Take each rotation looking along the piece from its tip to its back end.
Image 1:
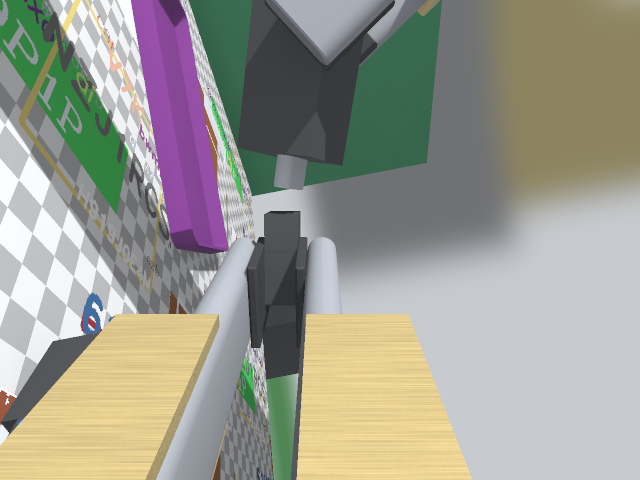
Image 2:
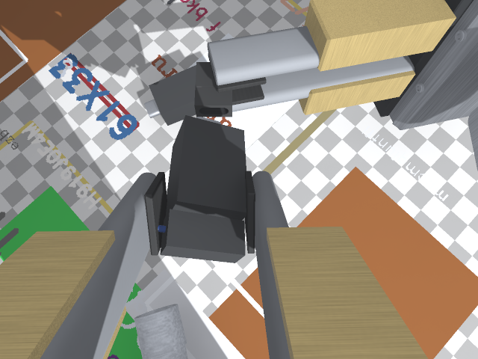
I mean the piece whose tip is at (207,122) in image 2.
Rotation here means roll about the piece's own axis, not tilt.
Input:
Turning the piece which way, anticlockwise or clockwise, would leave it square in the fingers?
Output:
clockwise

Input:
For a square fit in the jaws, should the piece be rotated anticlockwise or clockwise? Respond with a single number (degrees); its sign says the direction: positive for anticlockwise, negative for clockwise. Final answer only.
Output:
-22
